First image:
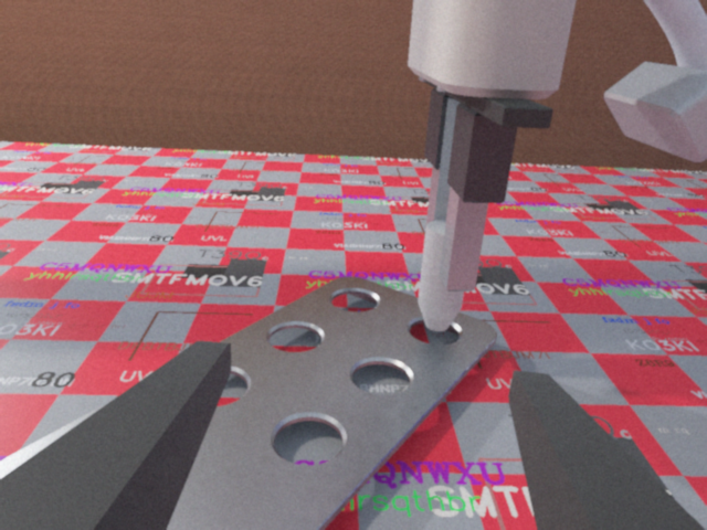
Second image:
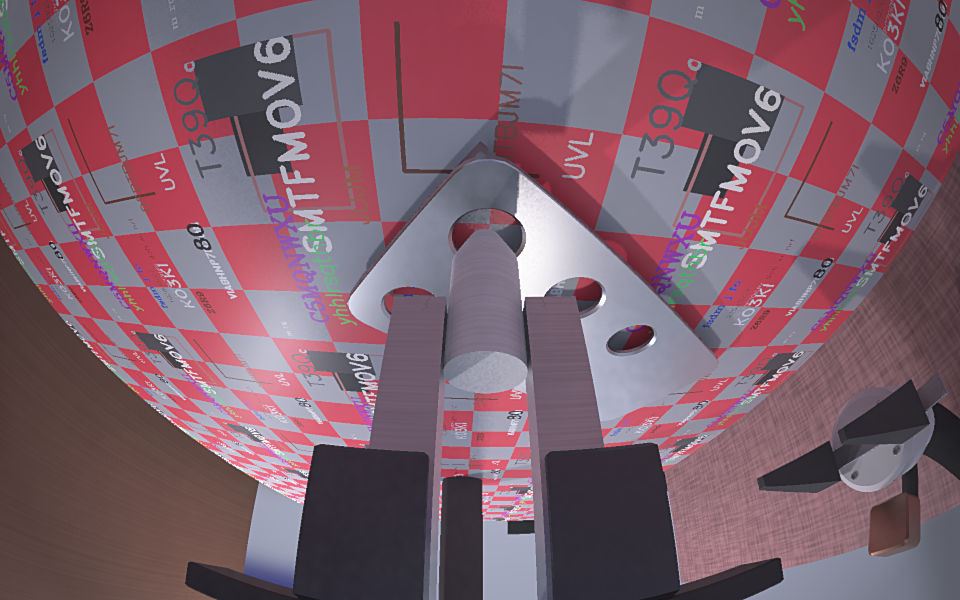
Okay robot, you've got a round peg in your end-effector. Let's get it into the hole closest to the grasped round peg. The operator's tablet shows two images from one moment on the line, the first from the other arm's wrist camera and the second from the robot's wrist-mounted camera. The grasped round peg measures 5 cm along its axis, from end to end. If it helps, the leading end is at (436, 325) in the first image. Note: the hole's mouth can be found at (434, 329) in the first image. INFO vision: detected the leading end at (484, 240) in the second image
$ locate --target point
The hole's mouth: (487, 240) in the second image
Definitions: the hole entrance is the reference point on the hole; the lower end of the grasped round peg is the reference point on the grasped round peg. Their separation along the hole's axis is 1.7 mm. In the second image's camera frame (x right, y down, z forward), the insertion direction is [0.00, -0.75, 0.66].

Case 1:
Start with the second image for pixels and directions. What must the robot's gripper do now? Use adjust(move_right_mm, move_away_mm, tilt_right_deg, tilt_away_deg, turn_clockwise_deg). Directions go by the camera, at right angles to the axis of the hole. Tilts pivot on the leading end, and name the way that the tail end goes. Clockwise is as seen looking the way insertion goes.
adjust(0.8, 1.1, 0, 0, 0)
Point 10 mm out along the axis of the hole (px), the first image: (436, 311)
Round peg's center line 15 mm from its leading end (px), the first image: (440, 297)
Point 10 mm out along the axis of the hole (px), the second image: (487, 260)
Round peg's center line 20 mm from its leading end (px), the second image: (485, 284)
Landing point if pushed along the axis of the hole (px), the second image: (484, 237)
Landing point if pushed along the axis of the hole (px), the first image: (436, 328)

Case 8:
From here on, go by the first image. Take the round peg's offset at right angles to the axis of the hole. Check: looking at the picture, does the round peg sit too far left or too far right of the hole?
Too far right

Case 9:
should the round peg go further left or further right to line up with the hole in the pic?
further left
